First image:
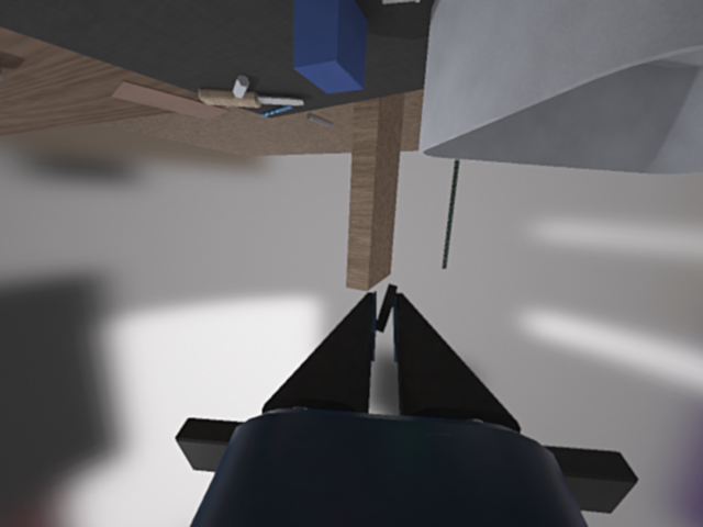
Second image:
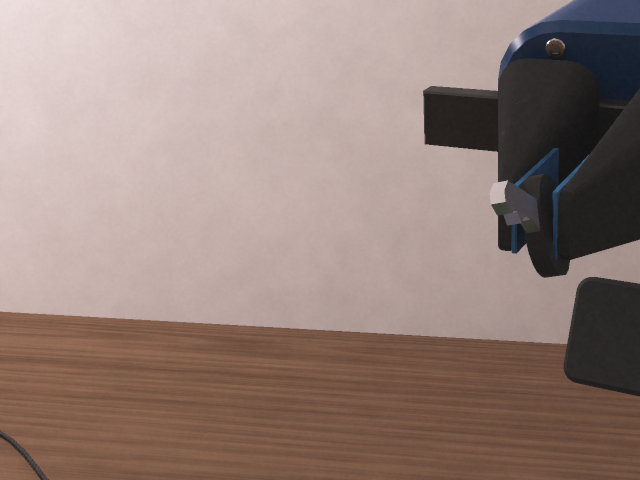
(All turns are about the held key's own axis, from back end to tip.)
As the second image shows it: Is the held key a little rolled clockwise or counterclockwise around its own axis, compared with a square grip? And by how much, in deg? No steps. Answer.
Counterclockwise, 17 deg
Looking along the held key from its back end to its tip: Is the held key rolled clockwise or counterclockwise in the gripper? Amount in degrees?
Clockwise, 17 deg
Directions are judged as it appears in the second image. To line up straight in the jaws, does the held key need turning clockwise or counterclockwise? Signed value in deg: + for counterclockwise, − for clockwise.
-17
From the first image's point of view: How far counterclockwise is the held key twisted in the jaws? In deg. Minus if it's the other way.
-17
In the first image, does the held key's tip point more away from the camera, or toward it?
Away
